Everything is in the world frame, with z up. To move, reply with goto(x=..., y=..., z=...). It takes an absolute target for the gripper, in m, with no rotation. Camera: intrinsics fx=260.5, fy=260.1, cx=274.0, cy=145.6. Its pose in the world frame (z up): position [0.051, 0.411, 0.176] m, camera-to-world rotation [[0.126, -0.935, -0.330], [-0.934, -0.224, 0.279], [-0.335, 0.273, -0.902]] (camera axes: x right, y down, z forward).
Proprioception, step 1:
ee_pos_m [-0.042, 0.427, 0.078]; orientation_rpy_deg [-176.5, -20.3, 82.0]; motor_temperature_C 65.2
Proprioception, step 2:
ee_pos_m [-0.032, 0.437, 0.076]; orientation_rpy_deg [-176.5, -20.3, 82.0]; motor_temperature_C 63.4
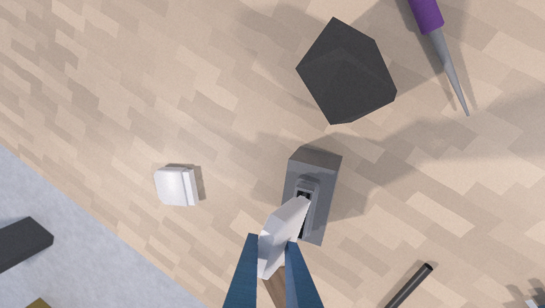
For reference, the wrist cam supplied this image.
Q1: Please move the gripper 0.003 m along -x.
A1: goto(x=-0.035, y=0.437, z=0.076)
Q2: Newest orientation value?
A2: [-176.5, -20.3, 82.0]
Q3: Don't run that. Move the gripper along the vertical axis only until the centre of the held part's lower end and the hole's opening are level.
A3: goto(x=-0.032, y=0.437, z=0.072)
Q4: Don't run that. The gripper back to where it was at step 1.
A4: goto(x=-0.042, y=0.427, z=0.078)
